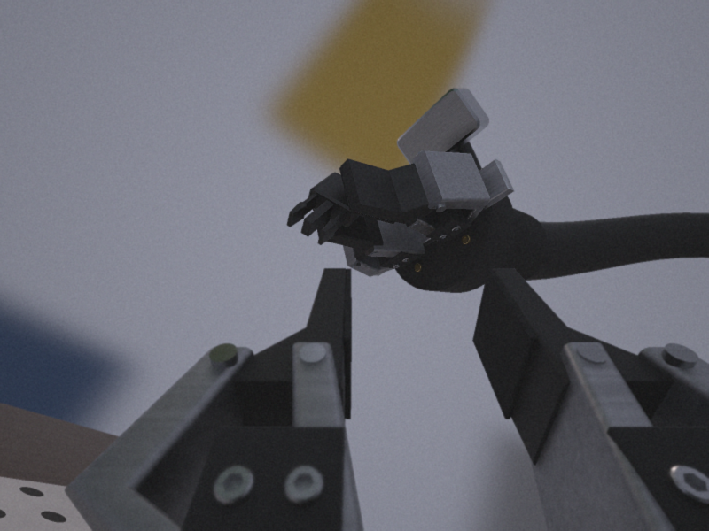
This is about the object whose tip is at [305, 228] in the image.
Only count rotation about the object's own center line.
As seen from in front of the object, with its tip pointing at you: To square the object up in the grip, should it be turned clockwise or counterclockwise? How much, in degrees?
24 deg clockwise
